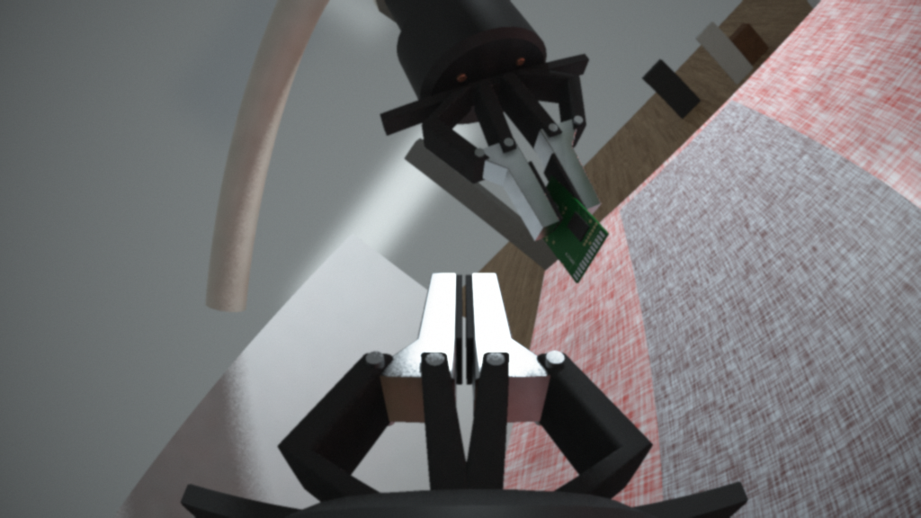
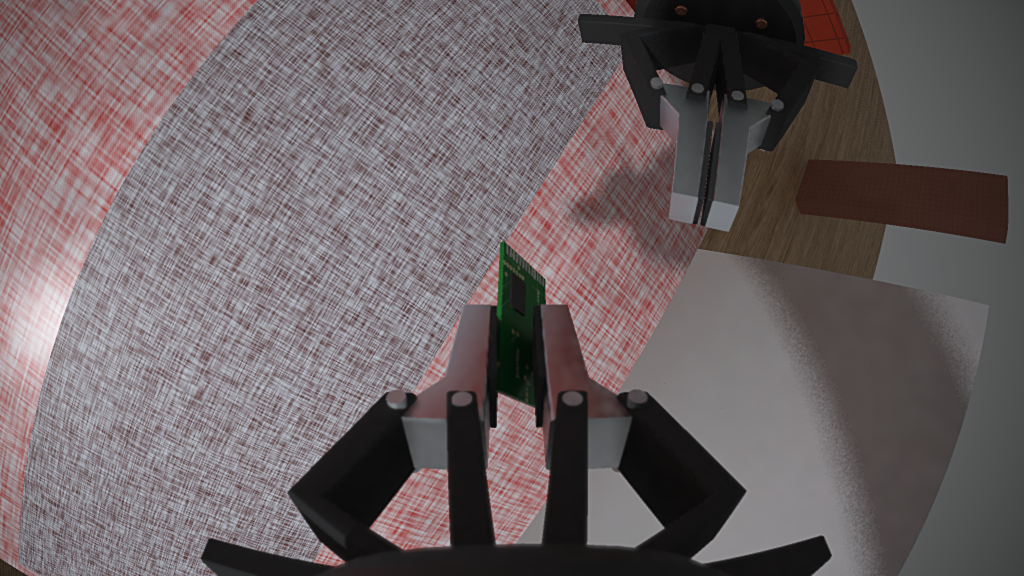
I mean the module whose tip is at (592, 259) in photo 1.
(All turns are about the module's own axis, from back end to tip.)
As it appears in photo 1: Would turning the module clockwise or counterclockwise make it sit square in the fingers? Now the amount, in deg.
Counterclockwise, 32°
